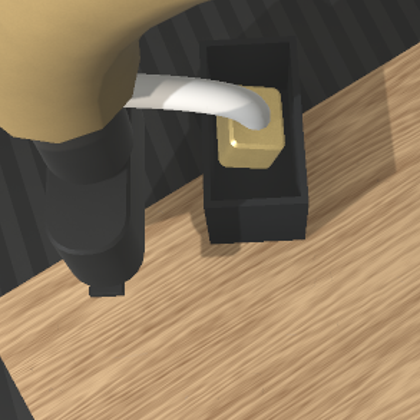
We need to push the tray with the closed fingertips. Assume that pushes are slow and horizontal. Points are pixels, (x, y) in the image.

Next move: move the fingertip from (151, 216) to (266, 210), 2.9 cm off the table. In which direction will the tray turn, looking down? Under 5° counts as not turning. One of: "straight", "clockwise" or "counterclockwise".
counterclockwise
